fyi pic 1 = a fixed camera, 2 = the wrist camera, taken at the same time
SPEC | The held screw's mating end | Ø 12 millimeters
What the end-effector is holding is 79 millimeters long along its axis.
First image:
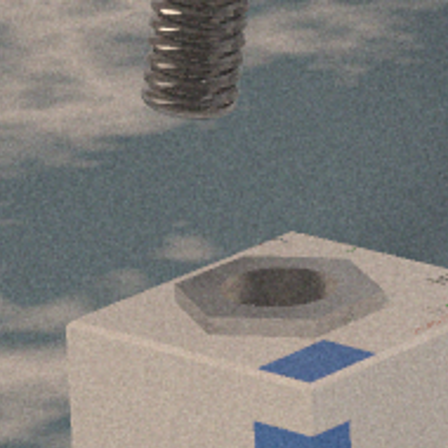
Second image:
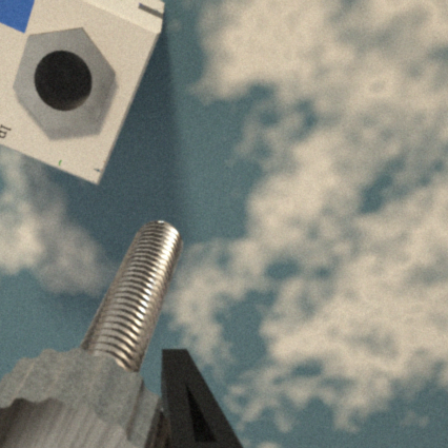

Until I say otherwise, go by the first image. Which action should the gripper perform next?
Swing the held screw's back end 9° left and 3° to the far side, pivoting on its tip. Move the held screw 10 mm right and 41 mm to the near side. Then slide it straight in.
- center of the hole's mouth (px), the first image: (278,287)
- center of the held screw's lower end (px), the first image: (188,103)
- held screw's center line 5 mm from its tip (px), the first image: (193,64)
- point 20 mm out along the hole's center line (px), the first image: (272,117)
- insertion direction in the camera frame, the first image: [0.06, 0.92, 0.40]
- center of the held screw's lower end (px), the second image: (159,242)
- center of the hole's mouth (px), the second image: (63,81)
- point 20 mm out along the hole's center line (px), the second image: (48,103)
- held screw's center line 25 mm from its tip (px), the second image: (137,292)
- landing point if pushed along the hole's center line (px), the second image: (160,226)
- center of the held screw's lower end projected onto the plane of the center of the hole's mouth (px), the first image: (191,178)
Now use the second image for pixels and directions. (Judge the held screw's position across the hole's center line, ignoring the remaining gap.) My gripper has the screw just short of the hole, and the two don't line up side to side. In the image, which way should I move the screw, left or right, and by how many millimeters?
Left, 31 mm
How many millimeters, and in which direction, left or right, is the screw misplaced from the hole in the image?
31 mm, right
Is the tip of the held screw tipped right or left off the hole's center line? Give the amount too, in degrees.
9° right
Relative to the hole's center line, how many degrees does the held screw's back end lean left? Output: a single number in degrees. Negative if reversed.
9
